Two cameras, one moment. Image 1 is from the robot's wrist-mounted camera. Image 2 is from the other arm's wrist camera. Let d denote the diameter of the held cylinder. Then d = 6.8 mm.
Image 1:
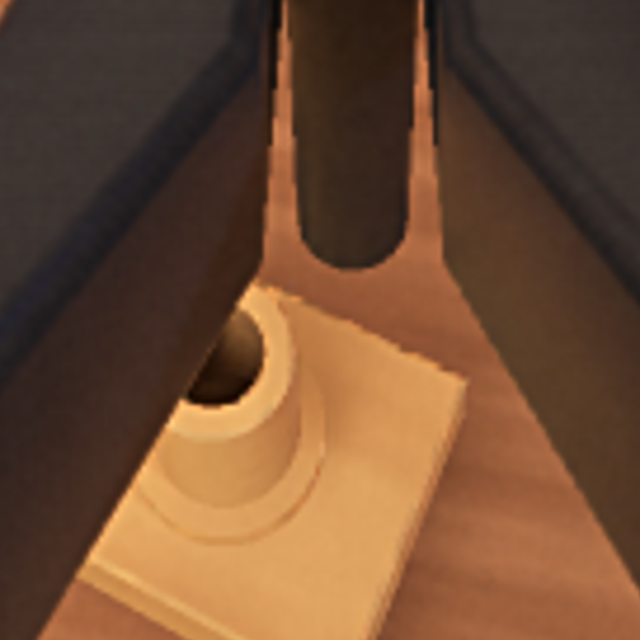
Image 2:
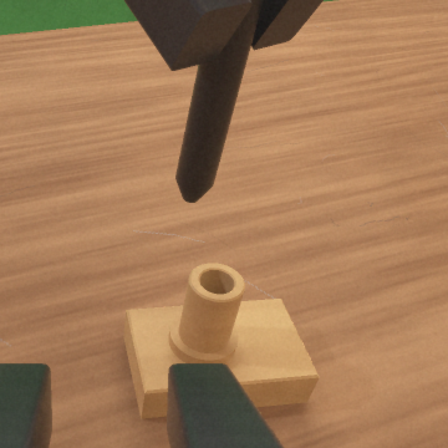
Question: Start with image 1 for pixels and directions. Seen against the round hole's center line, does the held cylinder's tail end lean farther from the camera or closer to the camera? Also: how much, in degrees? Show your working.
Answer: Tip at x=352, y=247
20 mm back along its center line: x=352, y=73
If it were straight, that would be at x=352, y=95
The difference has a component of 21.6 px farther from the camera
At about 17.19 px/mm, that's 21.6 / 17.19 = 1.3 mm
Its tail end leans asin(1.3 / 20) = 4° that way, so its tip points closer to the camera
Answer: Farther, 4 degrees

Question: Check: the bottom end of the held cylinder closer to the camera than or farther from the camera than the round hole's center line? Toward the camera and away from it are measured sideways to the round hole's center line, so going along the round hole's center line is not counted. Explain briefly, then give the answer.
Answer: Image 1: tip at x=352, y=247, round hole at x=214, y=351
Image 2: tip at x=190, y=197, round hole at x=217, y=280
Let g be the gap along the axis, d the offset away from image 1's camera, and s the offset to the right in image 1
s ≈ 10.0 mm
In image 1 it looks 3.8 mm out along the axis: 0.33 g + 0.94 d - 0.11 s = 3.8
In image 2 it looks 13.3 mm out along the axis: 0.74 g - 0.36 d - 0.57 s = 13.3
Solving: g = 24.1 mm, d = -3.2 mm
Answer: Closer
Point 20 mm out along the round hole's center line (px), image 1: x=195, y=241
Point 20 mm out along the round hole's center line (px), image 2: x=236, y=204
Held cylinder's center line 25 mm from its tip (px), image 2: x=222, y=63
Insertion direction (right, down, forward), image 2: [-0.05, 0.69, 0.72]
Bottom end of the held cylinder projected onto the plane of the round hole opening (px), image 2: x=173, y=292
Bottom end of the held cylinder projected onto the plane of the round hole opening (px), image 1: x=352, y=380

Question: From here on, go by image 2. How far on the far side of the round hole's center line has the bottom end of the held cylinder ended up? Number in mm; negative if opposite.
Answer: -6.2

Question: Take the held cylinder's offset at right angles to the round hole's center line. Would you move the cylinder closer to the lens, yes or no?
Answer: No
